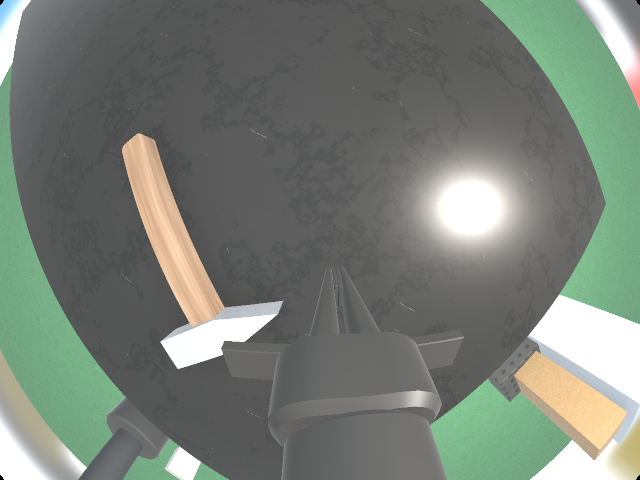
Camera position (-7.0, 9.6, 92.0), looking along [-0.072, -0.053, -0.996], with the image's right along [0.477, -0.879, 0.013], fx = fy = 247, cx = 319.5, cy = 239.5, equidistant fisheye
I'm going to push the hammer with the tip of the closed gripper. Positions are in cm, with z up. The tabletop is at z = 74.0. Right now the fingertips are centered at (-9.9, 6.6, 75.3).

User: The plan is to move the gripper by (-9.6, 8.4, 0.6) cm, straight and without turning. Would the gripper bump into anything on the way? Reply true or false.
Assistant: true

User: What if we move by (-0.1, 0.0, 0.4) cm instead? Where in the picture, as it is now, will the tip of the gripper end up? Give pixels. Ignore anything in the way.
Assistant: (335, 277)
